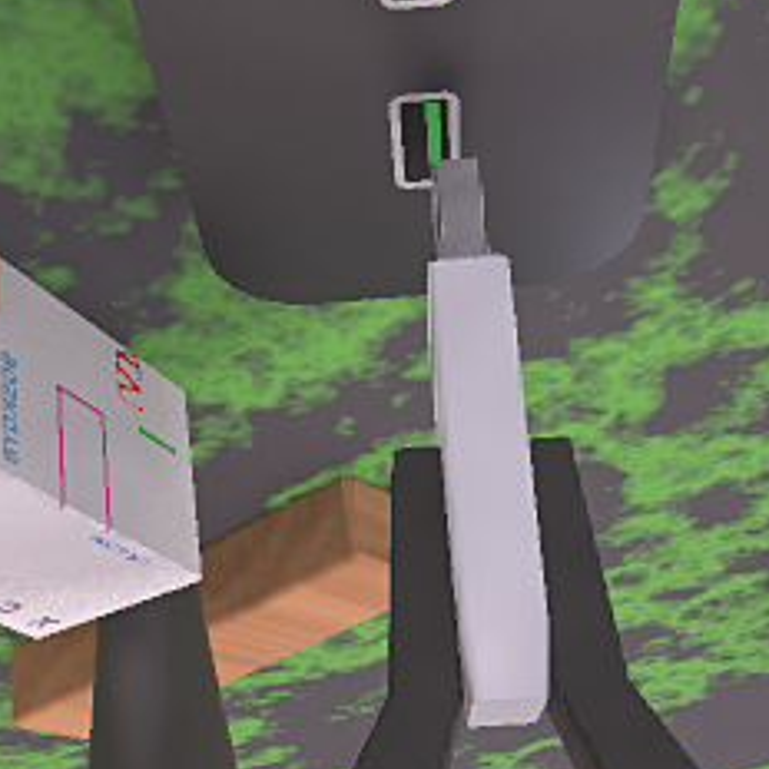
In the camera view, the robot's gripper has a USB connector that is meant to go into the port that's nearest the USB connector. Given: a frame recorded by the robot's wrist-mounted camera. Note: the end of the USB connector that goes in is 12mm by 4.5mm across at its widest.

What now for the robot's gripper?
Tilt the USB connector's tail end 9 degrees to the near side, pivoting on its tip. Move the USB connector 2.4 mm left and 1.1 mm to the near side. Then guide it straight in.
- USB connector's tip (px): (455, 188)
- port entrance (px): (425, 141)
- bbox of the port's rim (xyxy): [398, 97, 451, 182]
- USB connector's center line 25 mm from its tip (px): (477, 419)
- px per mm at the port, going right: 9.8
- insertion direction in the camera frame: [-0.05, -0.86, 0.50]
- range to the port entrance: 14.4 cm
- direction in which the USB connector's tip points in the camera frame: [-0.06, -0.93, 0.36]
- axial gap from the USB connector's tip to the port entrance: 5.6 mm
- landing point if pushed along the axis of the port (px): (450, 145)
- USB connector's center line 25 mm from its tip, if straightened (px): (479, 402)
